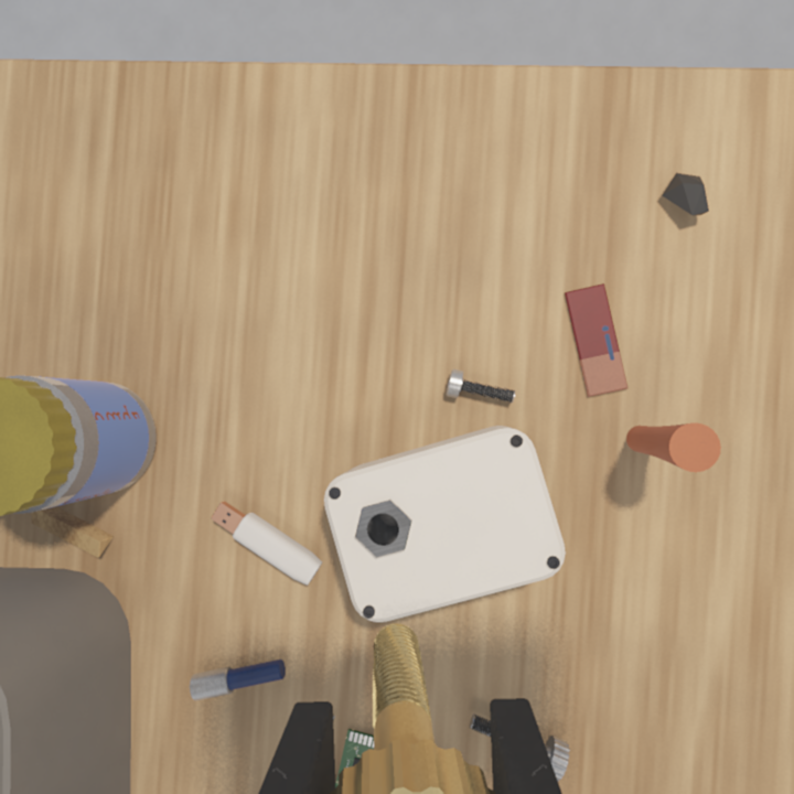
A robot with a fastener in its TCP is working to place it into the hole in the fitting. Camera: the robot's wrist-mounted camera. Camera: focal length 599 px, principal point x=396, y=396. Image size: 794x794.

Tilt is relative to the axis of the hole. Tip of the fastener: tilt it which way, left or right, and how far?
8° to the right
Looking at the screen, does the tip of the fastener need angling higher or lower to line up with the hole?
Lower
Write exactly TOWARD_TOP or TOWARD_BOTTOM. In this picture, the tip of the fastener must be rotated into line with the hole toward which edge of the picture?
TOWARD_BOTTOM
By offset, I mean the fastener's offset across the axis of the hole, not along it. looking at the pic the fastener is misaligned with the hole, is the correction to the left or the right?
to the left
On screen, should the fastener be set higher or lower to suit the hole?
higher
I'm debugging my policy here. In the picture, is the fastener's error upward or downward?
Downward
